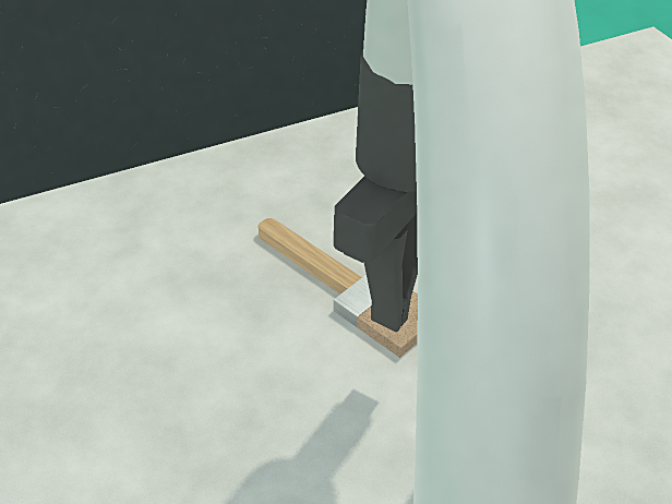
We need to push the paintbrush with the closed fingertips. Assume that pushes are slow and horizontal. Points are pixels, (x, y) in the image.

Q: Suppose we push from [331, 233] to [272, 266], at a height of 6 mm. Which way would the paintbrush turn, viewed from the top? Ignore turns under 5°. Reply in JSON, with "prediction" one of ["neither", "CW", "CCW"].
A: {"prediction": "CCW"}
